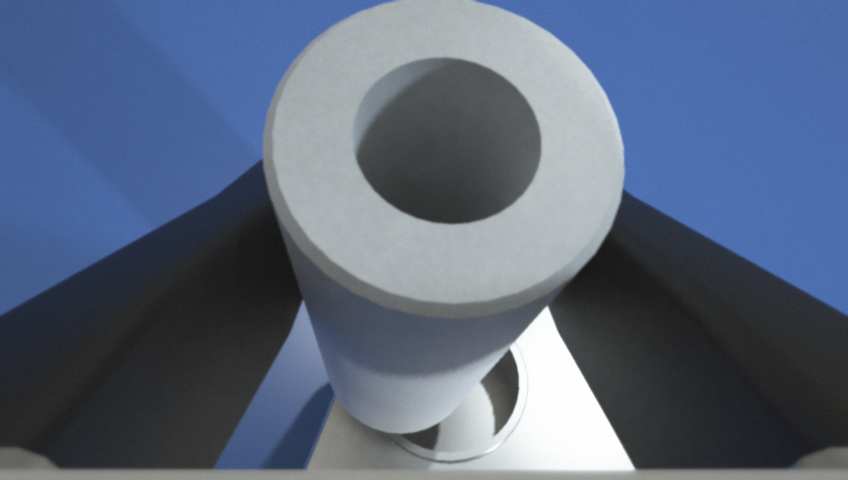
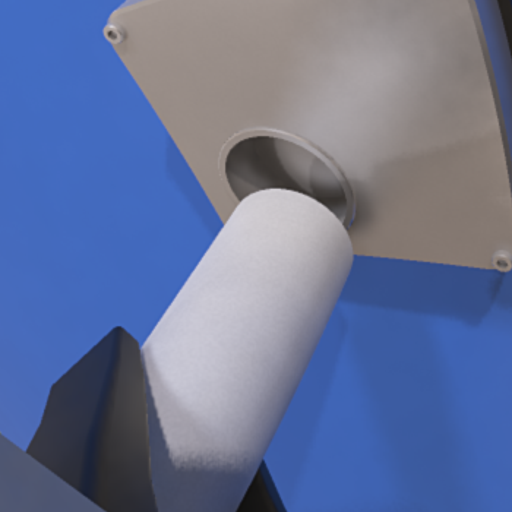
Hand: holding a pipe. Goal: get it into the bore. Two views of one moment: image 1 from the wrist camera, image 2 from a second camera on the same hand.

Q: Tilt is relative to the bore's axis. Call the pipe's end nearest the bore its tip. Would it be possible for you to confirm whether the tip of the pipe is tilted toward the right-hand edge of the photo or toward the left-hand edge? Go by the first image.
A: It is tilted toward the left-hand edge.

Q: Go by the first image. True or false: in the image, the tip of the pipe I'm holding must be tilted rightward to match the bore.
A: True

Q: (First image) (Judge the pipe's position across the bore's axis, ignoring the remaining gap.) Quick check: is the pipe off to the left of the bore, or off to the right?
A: It's off to the left.

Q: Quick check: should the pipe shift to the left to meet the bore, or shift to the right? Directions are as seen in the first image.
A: It should shift to the right.

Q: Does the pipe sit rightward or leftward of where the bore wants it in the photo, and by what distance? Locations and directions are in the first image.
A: Leftward, 11.7 mm

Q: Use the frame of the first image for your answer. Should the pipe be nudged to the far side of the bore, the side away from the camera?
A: No

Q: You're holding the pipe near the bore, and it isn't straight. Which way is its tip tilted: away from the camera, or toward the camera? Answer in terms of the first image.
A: away

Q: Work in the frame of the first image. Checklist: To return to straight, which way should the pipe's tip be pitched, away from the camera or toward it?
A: The tip should be pitched 9° toward the camera.

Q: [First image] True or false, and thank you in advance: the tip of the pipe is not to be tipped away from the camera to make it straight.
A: True
